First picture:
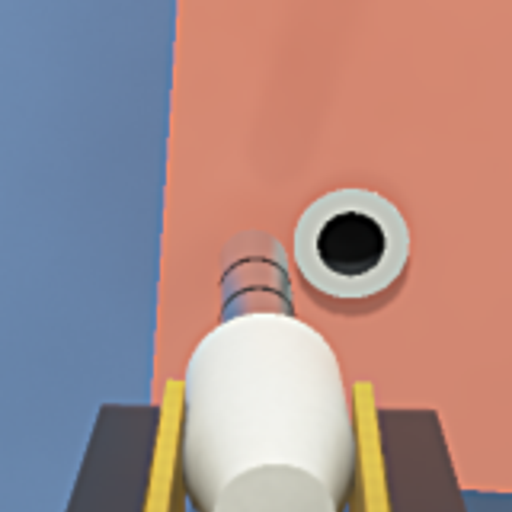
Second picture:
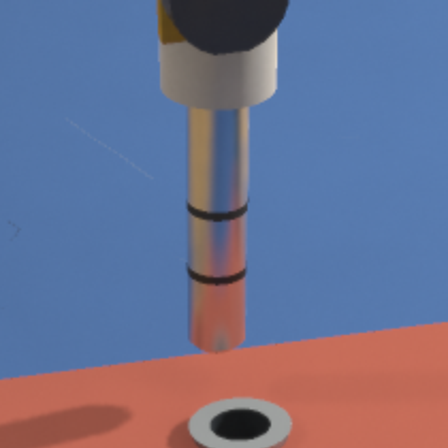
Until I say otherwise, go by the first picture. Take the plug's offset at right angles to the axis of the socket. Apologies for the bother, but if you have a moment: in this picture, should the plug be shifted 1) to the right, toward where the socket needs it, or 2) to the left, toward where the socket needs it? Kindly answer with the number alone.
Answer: 1
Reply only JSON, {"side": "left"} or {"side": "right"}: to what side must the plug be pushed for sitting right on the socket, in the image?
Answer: {"side": "right"}
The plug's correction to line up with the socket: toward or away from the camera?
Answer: Away
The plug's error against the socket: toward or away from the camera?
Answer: Toward
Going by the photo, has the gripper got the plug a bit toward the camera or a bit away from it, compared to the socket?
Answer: A bit toward the camera, 1 mm.
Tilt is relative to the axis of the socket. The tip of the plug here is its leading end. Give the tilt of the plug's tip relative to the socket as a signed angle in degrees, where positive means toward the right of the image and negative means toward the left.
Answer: -2.6°
